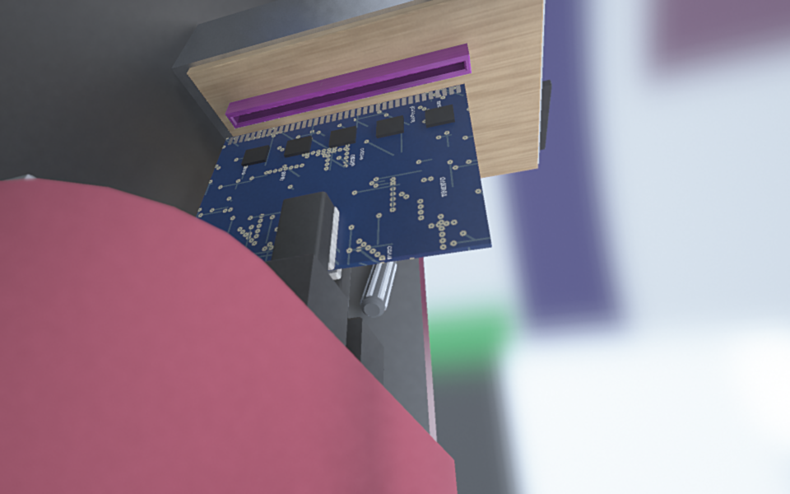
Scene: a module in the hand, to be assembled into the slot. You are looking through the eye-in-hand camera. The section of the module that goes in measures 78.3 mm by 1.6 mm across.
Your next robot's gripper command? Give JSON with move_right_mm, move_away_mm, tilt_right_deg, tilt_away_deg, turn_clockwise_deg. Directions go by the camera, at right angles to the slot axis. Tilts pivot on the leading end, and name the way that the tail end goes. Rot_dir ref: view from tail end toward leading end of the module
{"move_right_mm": 0.3, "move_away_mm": -0.3, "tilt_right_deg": 0, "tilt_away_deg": 0, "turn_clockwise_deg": 0}
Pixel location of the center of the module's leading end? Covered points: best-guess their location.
(338, 114)
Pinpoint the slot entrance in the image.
(342, 95)
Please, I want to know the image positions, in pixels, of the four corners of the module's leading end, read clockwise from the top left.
(231, 136), (458, 84), (459, 89), (233, 140)
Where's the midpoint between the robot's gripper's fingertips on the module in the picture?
(320, 217)
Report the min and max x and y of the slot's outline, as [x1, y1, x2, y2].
[234, 62, 462, 123]
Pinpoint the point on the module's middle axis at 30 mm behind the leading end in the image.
(328, 184)
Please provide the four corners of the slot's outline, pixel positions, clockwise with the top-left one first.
(234, 117), (461, 62), (462, 70), (238, 123)
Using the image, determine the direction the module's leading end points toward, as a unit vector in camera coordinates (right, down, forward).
[0.01, -0.81, 0.58]
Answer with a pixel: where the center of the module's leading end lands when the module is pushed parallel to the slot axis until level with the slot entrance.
(341, 96)
